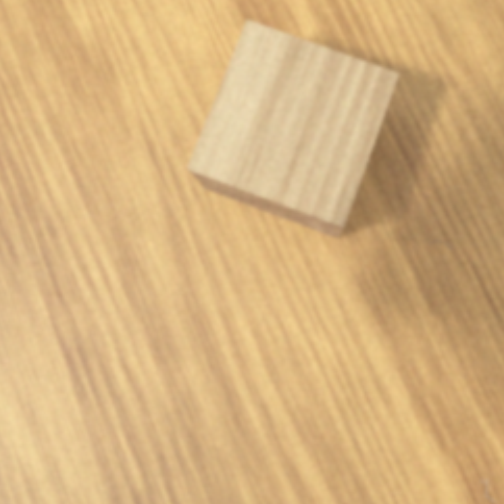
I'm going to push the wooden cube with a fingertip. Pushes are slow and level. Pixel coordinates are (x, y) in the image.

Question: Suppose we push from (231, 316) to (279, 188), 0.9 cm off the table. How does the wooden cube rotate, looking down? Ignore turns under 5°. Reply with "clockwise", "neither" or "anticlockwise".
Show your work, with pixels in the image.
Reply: In the image, it goes mostly up.
The center of mass is at (295, 136). Projected to the push's height, it's at (295, 143).
The push's line passes through the center of mass.
Pushing up, through the center of mass, slides it with almost no turn.
Answer: neither
